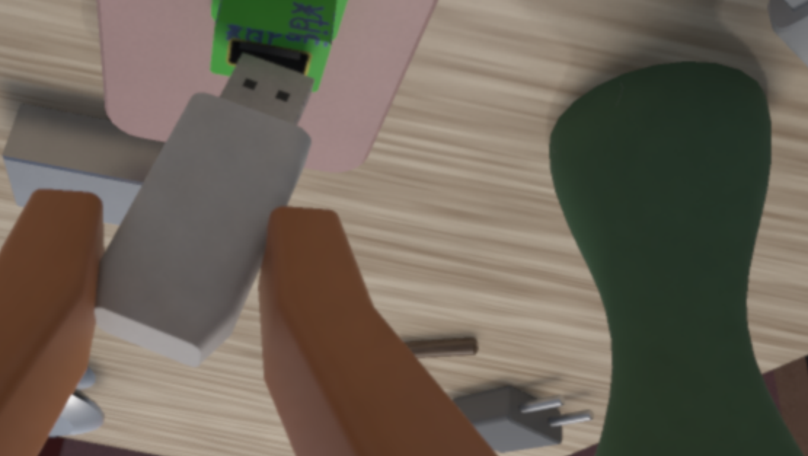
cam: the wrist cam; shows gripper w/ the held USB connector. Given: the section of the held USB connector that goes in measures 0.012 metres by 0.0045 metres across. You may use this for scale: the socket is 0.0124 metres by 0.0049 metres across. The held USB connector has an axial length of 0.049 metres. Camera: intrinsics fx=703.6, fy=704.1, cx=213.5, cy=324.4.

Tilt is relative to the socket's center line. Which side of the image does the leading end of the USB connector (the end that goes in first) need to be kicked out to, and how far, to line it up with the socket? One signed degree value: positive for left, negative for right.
13°
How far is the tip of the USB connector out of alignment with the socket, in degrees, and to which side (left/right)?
13 degrees, right
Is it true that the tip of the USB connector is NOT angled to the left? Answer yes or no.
yes
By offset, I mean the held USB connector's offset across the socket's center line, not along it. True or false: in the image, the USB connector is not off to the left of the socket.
True
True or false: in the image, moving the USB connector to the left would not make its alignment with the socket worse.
True
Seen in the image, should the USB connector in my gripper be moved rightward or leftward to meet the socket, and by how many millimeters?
Leftward, 1.7 mm
